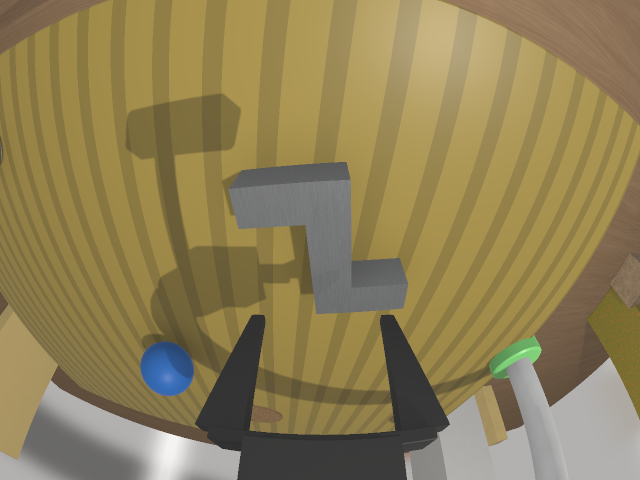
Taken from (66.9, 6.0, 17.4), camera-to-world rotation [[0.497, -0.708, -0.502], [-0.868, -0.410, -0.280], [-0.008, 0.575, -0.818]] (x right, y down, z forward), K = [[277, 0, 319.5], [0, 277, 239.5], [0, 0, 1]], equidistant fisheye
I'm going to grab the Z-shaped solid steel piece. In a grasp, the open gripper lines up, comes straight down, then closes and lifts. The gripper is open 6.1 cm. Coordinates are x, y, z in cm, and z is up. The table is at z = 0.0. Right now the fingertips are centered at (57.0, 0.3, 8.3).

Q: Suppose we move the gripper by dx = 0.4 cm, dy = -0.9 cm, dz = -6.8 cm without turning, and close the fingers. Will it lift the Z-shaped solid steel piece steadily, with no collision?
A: Yes

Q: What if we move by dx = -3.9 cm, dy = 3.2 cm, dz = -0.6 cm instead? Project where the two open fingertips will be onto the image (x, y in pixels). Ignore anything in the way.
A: (197, 323) and (293, 329)

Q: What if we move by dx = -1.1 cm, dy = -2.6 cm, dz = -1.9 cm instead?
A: (300, 317) and (396, 315)

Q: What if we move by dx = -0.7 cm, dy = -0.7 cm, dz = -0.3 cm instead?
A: (273, 324) and (381, 324)

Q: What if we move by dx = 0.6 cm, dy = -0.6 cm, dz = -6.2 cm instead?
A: (290, 245) and (378, 245)

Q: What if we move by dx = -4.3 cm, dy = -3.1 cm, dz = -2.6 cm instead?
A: (287, 334) and (371, 334)

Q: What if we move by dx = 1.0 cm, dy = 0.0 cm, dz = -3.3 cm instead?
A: (279, 265) and (382, 264)

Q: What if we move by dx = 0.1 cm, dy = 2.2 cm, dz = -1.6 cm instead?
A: (233, 279) and (344, 280)
